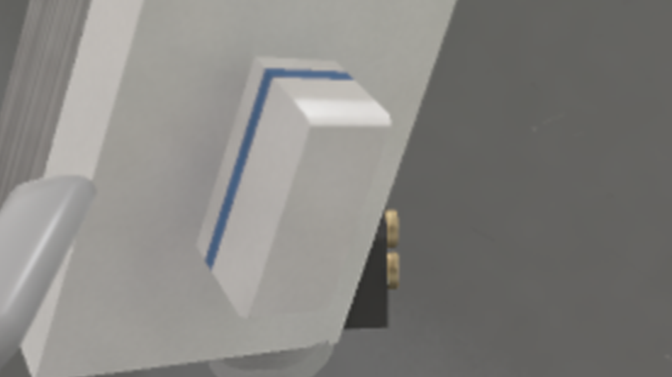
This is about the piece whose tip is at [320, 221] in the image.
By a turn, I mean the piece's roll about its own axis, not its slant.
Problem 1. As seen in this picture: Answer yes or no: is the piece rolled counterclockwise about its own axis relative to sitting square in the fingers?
No

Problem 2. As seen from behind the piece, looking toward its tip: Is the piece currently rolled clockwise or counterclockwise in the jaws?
Counterclockwise

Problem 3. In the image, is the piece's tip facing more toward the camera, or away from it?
Toward
